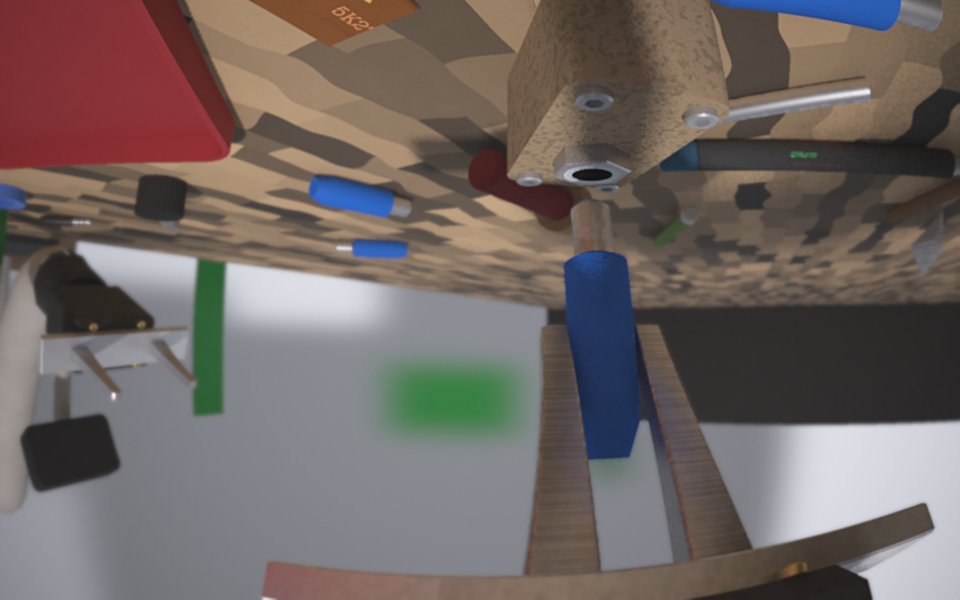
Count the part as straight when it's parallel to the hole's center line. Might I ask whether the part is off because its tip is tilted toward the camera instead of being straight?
No

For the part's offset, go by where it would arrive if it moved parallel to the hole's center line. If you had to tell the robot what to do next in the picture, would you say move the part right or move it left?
I'd say move it right.

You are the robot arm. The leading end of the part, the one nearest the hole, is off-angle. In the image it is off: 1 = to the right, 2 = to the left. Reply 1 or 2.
2
